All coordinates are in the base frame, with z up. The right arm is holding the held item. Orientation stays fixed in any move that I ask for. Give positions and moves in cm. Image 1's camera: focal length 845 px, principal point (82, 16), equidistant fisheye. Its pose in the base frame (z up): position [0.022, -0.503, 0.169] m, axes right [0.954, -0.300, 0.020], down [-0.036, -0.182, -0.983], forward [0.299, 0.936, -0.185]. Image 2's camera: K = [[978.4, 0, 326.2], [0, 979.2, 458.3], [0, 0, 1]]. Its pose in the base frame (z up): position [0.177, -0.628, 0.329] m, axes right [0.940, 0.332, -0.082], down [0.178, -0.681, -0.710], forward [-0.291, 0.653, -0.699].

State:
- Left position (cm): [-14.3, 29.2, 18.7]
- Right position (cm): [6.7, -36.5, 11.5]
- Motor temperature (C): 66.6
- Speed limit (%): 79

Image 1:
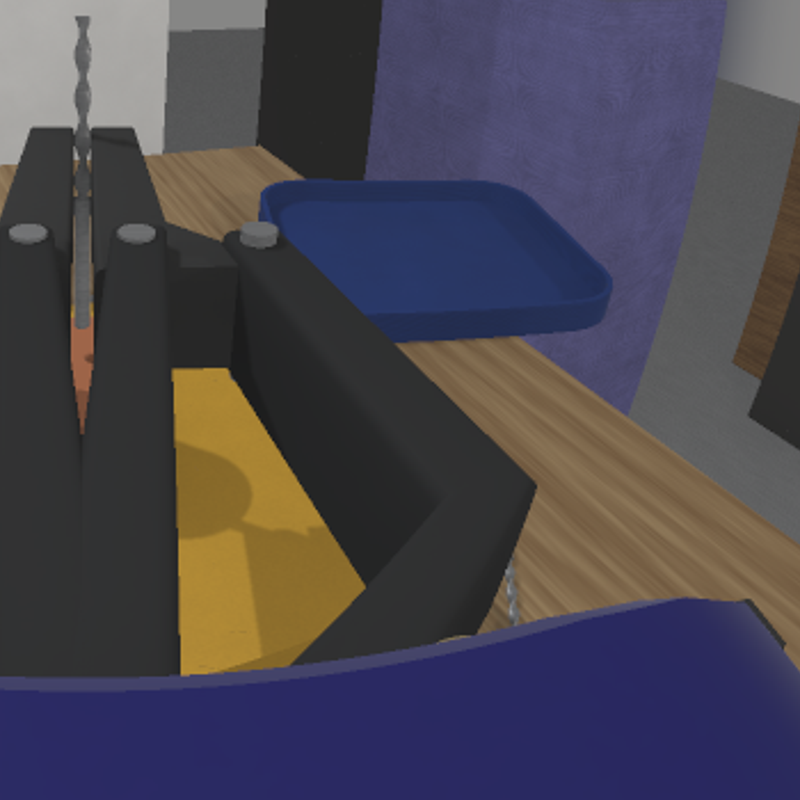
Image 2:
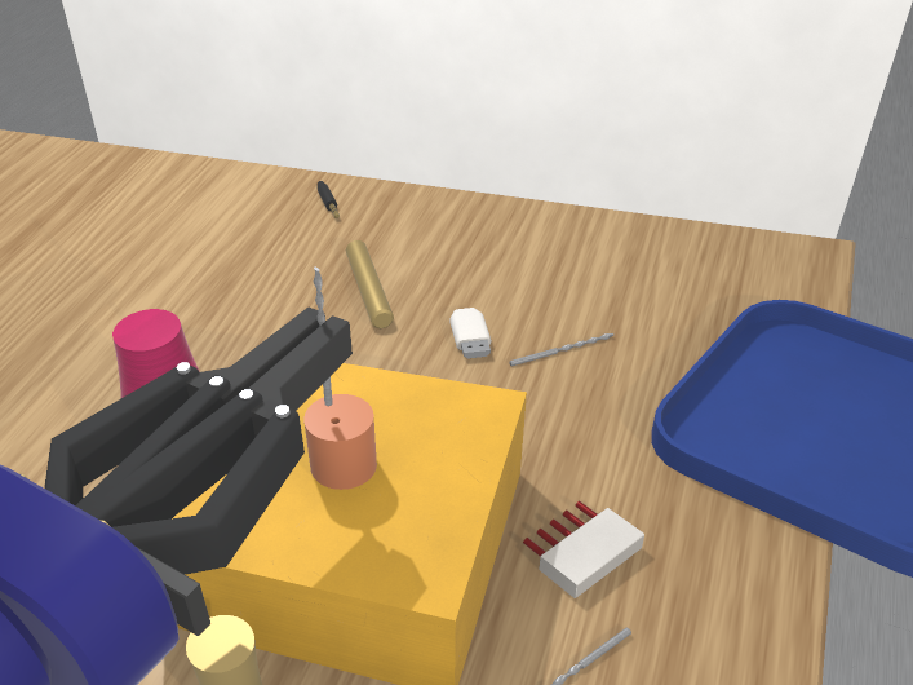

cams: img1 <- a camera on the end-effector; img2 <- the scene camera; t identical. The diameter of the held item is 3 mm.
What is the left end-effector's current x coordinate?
-14.3
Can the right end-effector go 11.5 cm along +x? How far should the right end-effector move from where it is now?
[11.5, 0.0, 0.0]
